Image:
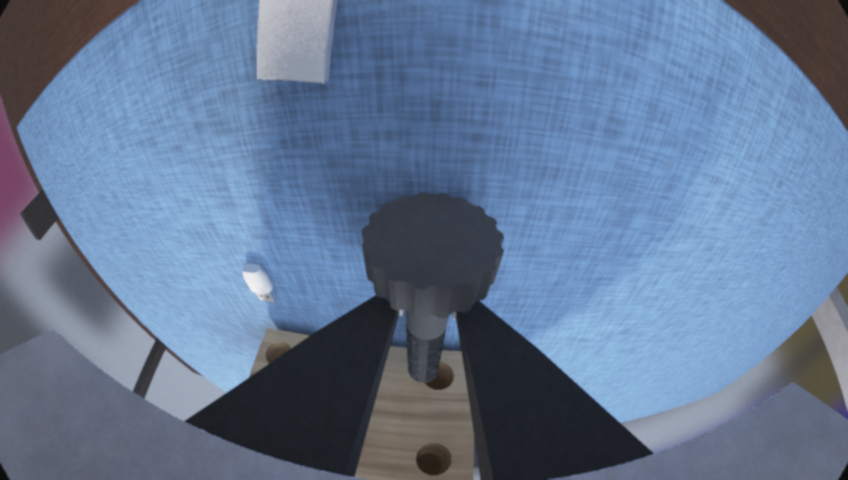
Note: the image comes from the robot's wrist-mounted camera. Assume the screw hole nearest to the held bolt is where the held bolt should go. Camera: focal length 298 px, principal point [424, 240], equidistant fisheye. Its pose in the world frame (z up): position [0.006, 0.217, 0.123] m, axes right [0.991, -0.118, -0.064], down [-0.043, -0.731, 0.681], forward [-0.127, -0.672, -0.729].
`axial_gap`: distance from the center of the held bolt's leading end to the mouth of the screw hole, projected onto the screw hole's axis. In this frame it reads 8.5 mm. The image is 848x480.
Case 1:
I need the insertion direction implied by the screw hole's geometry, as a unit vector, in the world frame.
[-0.16, -0.99, 0.00]
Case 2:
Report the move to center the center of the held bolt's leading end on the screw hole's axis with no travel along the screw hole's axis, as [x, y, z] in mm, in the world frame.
[10.4, -1.6, 0.5]
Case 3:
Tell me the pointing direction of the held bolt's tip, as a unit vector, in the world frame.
[-0.15, -0.99, 0.00]
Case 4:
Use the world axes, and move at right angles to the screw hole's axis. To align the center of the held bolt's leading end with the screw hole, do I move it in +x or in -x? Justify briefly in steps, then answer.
Move right ≈ 10.5 mm, along [0.98, -0.16, 0.09]
Move away from the camera ≈ 0.4 mm, along [0.09, -0.01, -1.00]
x: 10.5 × 0.98 + 0.4 × 0.09 = 10.3 mm
=> +x
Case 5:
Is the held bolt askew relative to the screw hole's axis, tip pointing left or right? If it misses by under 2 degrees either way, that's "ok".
ok
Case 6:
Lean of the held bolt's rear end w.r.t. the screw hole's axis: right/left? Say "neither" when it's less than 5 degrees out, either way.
neither
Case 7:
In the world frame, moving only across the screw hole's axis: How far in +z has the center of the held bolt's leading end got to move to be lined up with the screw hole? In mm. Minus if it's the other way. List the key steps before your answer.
Move right ≈ 10.5 mm, along [0.98, -0.16, 0.09]
Move away from the camera ≈ 0.4 mm, along [0.09, -0.01, -1.00]
z: 10.5 × 0.09 + 0.4 × -1.0 = 0.5 mm
=> 0.5
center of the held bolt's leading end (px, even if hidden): [423, 369]
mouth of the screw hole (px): [438, 375]
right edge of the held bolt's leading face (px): [436, 371]
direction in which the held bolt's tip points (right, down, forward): [-0.03, 0.73, 0.68]
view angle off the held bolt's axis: 22 degrees
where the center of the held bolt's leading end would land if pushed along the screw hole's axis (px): [422, 373]
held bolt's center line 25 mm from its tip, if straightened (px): [424, 353]
